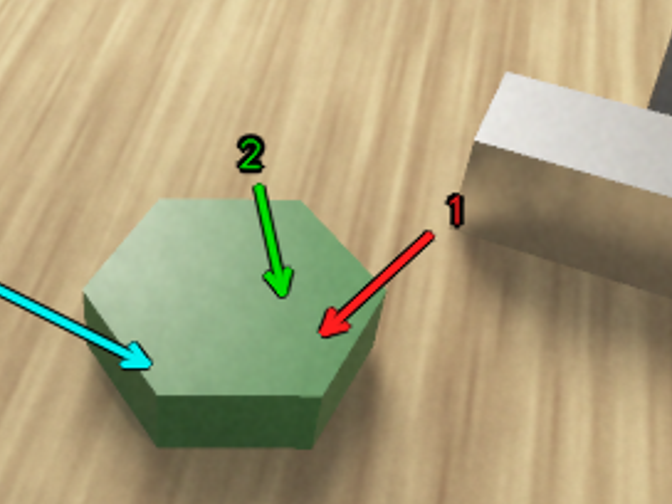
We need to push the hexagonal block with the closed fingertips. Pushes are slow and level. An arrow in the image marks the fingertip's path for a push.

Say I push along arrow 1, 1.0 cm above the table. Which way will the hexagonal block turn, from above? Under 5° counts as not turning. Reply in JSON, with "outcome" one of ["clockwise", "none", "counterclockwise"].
{"outcome": "clockwise"}
